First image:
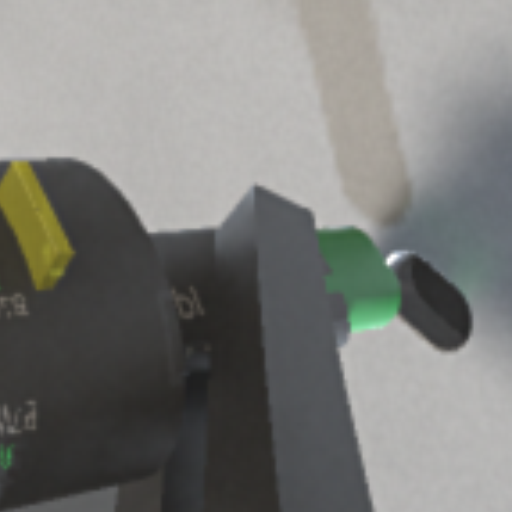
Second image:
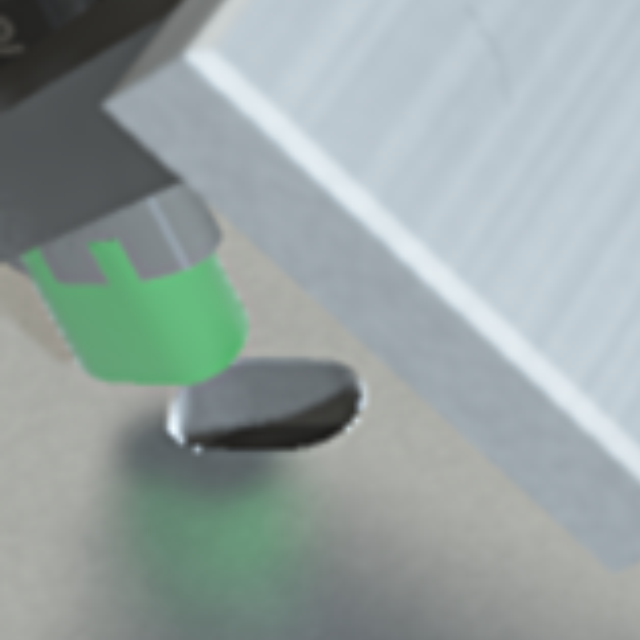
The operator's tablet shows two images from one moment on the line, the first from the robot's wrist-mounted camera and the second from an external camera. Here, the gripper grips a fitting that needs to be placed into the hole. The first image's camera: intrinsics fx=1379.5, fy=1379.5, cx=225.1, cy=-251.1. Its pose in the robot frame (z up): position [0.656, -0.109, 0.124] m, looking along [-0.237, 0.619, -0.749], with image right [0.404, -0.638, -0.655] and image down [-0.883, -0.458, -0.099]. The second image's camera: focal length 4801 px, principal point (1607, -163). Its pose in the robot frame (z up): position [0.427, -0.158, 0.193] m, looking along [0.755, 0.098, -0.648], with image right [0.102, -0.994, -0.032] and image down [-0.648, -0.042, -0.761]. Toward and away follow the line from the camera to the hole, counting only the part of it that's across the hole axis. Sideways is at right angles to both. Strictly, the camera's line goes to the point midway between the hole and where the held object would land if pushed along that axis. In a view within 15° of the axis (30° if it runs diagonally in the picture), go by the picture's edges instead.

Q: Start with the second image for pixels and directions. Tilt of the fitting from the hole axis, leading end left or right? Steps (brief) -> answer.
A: Leading end at (166, 344)
10 mm back along its center line: (90, 206)
If it were straight, that would be at (120, 204)
The difference has a component of 29.6 px left
At about 21.06 px/mm, that's 29.6 / 21.06 = 1.4 mm
Its tail end leans asin(1.4 / 10) = 8° that way, so its leading end points right
So: right
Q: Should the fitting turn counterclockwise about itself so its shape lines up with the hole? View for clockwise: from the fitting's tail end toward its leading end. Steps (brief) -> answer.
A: Across its leading end, its midline runs from (90, 341) to (242, 348)
Matched to the hole, that would run from (84, 353) to (248, 336)
So it's rolled about 11° clockwise
So: yes
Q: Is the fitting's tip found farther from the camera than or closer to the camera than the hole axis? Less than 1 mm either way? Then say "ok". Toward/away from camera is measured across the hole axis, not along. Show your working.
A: The second image: leading end at (166, 344), hole at (266, 403)
The first image: leading end at (366, 275), hole at (425, 301)
Let g be the gap along the axis, d the offset away from the second image's camera, and s the offset to the right in the second image
s ≈ -3.8 mm
In the second image it looks 4.4 mm out along the axis: 0.72 g + 0.7 d + 0.01 s = 4.4
In the first image it looks 4.2 mm out along the axis: 0.58 g - 0.37 d - 0.72 s = 4.2
Solving: g = 4.0 mm, d = 2.3 mm
So: farther
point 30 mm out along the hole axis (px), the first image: (208, 381)
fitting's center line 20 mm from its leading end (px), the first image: (200, 296)
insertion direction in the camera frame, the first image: [0.66, 0.10, 0.75]
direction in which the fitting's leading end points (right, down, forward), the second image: [0.19, 0.75, 0.63]
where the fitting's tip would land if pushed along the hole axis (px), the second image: (183, 398)
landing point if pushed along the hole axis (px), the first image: (391, 267)
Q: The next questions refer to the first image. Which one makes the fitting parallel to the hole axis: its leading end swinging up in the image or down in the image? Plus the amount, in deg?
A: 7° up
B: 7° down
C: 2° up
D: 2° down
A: A
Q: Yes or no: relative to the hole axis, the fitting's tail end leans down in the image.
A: no
